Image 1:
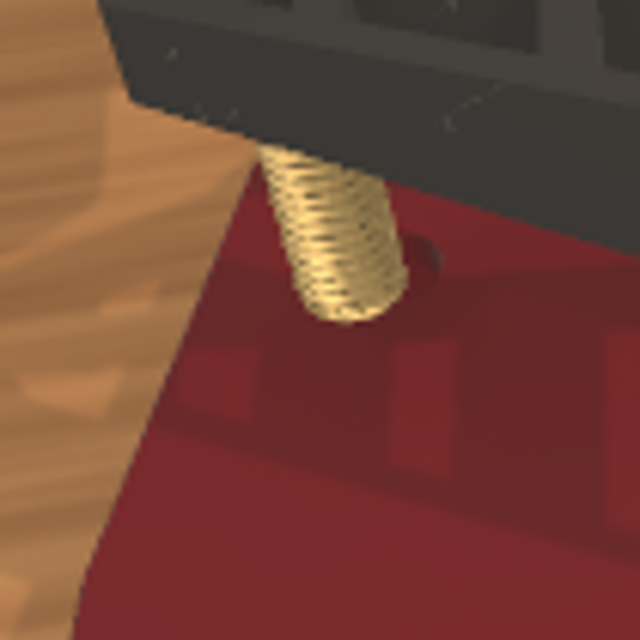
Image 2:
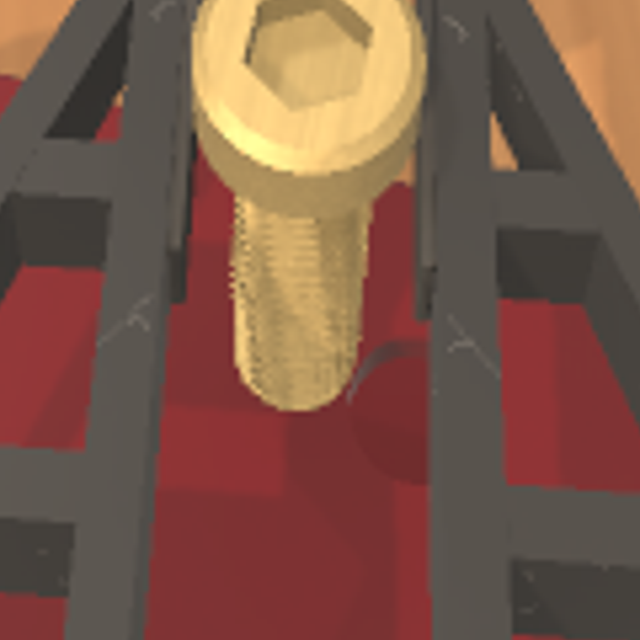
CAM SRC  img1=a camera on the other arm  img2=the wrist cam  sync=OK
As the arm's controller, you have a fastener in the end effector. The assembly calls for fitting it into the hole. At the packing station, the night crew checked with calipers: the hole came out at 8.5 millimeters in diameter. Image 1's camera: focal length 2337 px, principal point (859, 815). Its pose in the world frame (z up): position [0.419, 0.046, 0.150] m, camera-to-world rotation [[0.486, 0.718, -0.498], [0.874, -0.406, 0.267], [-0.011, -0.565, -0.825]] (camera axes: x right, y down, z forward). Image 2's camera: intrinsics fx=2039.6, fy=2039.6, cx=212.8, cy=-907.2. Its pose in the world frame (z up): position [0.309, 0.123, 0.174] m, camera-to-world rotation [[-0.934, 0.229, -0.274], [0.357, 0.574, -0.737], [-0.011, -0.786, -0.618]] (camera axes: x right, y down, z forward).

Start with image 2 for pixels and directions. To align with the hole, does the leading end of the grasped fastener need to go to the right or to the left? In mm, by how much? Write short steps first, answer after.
Leading end at (295, 345), hole at (414, 409)
Gap along the axis ≈ 5.3 mm
Pushed straight in, it lands at (294, 378)
Its miss has a component of 122.4 px to the left
Scale that way ≈ 15.52 px/mm
Offset = 122.4 / 15.52 = 7.9 mm
So: right, 7.9 mm
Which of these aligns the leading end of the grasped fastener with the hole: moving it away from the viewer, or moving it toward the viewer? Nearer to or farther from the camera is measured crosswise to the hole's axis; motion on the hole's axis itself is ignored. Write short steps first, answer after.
Image 2: leading end at (295, 345), hole at (414, 409)
Image 1: leading end at (353, 287), hole at (388, 268)
Let g be the gap along the axis, d the offset away from image 2's camera, and s the offset to the right in image 2
s ≈ -7.9 mm
In image 2 it looks 1.9 mm out along the axis: 0.33 g + 0.94 d + 0.07 s = 1.9
In image 1 it looks -0.9 mm out along the axis: 0.75 g + 0.17 d + 0.63 s = -0.9
Solving: g = 5.3 mm, d = 0.8 mm
So: toward
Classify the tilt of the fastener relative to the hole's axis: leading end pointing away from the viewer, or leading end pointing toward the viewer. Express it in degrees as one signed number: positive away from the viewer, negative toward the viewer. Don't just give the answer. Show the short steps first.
If it were straight, the fastener would be seen about 20° from end-on
It's seen about 21° from end-on
Its back end leans 21 - 20 = 1° away from the viewer, so its leading end points toward the viewer
So: -1
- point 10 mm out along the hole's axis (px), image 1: (364, 165)
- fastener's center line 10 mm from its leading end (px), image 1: (325, 180)
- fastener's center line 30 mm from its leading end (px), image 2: (305, 118)
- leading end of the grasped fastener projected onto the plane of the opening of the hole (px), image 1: (366, 339)
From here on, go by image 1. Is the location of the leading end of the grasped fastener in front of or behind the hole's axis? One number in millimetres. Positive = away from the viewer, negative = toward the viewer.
-7.4
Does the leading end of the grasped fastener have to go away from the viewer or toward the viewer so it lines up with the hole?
away
